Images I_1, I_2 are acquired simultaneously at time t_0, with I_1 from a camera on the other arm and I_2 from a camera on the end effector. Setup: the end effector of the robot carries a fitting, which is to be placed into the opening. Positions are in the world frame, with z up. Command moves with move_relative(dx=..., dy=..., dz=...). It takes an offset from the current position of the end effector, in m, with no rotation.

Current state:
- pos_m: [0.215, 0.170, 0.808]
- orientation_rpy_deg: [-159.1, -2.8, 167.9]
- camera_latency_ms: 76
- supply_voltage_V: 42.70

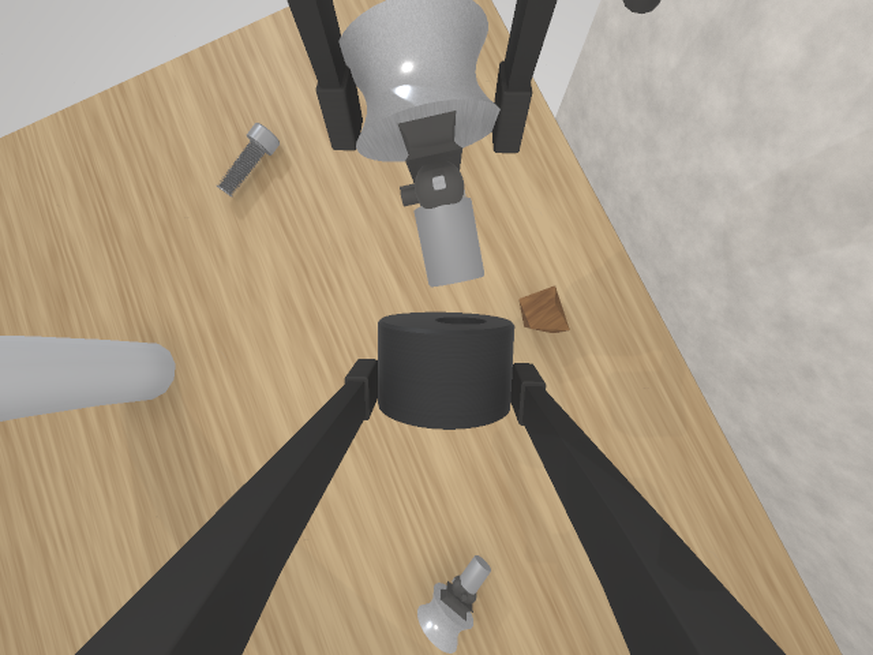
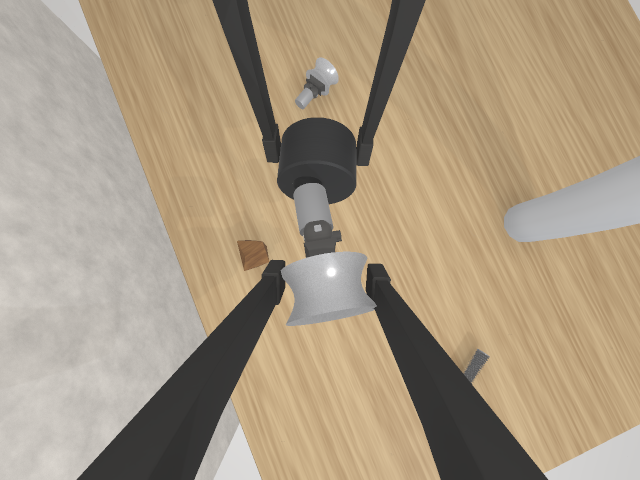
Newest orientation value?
[-159.1, -2.8, 167.9]
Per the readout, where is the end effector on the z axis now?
0.808
